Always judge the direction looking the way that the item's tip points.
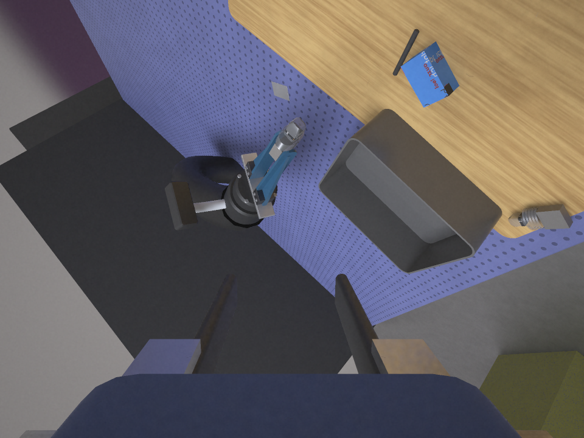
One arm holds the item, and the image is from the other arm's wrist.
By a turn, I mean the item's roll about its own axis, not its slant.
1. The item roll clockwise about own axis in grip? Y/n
yes
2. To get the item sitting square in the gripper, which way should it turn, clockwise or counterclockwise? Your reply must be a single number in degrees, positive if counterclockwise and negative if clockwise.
+26
